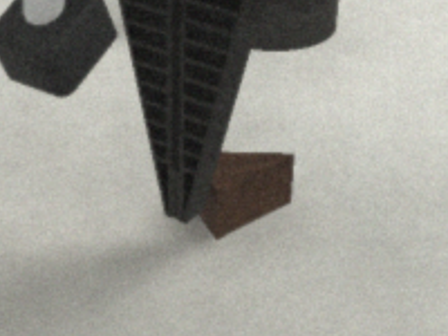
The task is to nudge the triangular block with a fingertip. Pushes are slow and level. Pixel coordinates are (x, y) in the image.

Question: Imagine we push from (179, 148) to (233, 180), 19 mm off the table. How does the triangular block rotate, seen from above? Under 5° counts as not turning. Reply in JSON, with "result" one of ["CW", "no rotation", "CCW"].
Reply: {"result": "CCW"}
